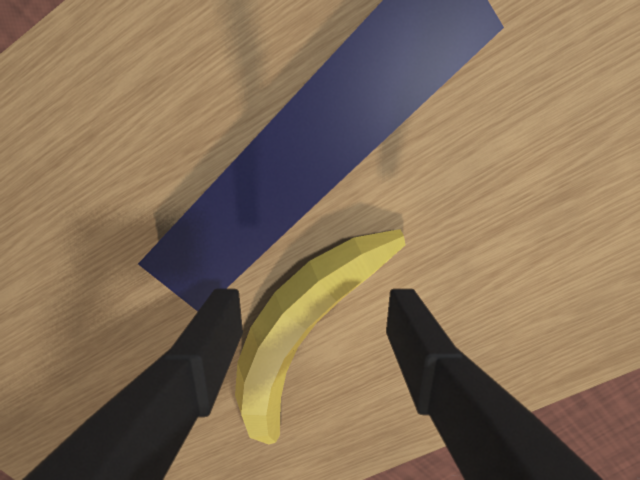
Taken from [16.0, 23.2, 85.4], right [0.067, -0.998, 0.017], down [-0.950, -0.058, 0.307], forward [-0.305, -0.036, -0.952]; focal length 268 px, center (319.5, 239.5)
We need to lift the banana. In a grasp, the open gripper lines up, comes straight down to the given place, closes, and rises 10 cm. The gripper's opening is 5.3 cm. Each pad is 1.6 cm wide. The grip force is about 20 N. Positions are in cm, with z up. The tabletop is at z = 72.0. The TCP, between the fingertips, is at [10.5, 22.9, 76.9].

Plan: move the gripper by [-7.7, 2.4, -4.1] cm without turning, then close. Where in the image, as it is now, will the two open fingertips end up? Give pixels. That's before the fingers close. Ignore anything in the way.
[221, 384] and [311, 383]

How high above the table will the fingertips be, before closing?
0.8 cm

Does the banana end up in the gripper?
Yes
